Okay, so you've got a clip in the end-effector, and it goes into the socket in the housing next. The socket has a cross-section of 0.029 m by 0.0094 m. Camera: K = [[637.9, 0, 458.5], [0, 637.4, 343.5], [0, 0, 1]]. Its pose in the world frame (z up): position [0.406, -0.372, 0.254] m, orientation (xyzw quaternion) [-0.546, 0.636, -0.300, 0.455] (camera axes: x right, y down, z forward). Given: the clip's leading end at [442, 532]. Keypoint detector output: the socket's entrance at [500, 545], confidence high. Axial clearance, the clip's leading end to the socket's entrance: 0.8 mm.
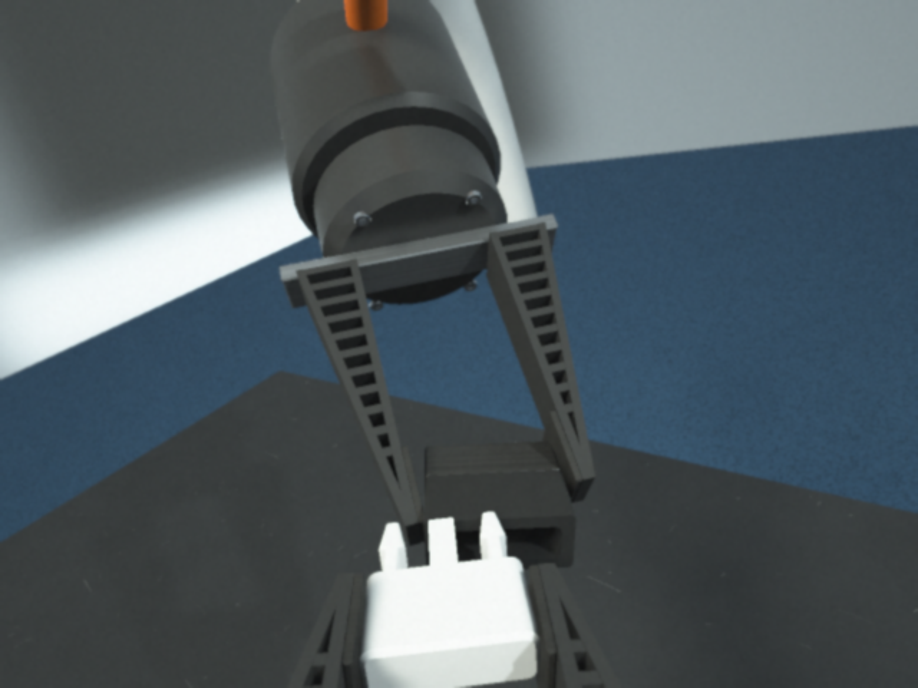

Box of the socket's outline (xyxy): [437, 526, 562, 563]
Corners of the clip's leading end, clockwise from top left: [386, 524], [494, 511], [496, 540], [390, 552]
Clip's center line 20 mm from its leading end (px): [446, 594]
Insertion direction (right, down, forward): [-0.04, -0.41, 0.91]
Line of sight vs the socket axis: 42.2°
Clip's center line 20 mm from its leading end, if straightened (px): [444, 599]
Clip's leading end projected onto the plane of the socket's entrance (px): [442, 530]
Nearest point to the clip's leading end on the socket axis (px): [500, 547]
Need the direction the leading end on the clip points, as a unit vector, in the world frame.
[0.99, 0.10, -0.06]
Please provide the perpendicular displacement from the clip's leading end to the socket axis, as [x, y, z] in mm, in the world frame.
[0.7, -11.8, -8.3]
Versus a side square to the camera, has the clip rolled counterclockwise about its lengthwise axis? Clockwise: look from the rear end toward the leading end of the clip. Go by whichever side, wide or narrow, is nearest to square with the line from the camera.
Yes
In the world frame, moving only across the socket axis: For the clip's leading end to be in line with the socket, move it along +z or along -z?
-z
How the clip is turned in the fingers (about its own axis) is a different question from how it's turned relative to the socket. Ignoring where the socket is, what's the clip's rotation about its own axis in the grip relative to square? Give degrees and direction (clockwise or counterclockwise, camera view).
3.6° counterclockwise
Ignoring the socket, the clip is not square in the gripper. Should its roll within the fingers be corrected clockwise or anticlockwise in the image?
Clockwise
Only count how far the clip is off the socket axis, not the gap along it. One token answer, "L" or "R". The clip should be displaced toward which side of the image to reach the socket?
R
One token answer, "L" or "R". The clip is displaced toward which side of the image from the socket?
L
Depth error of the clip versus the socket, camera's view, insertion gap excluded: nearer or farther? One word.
nearer
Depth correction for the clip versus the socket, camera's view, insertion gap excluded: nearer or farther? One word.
farther
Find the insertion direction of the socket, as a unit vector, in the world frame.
[1.00, 0.06, 0.00]
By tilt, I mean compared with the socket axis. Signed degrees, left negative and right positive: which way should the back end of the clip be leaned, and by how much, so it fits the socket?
-1.7°
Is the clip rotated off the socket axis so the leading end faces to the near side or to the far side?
Far side
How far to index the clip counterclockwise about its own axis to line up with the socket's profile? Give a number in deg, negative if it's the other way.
-3.5
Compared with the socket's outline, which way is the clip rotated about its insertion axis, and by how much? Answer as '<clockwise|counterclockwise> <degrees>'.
counterclockwise 3.5
